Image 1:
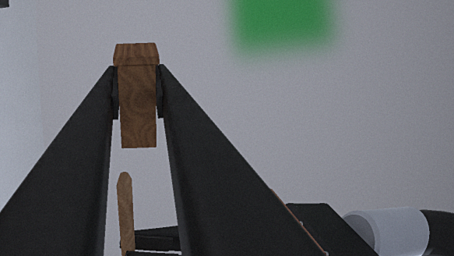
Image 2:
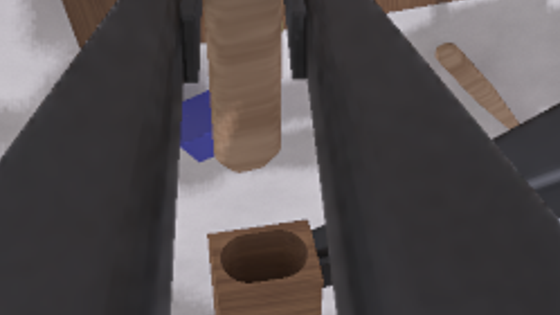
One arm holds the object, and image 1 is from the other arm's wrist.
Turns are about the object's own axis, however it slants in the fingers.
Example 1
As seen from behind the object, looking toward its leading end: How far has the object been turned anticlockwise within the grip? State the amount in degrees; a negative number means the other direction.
14

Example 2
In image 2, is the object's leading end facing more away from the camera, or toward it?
Away

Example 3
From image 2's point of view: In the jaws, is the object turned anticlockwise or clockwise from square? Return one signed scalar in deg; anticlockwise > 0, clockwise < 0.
14

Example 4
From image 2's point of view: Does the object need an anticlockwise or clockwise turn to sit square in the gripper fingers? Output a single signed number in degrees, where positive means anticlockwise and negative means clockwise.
-14

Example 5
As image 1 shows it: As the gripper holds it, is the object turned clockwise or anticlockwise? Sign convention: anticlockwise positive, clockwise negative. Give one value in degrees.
-14
